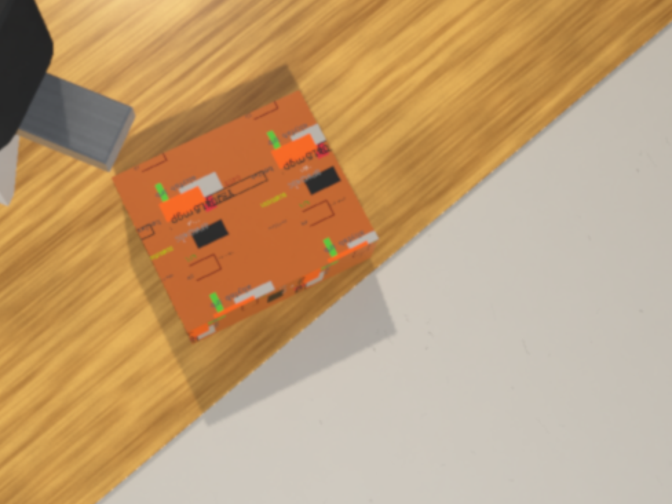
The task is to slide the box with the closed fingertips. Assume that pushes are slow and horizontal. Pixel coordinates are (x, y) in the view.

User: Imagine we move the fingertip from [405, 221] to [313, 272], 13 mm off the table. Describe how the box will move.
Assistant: It slides, and turns clockwise by about 25° (seen from above).
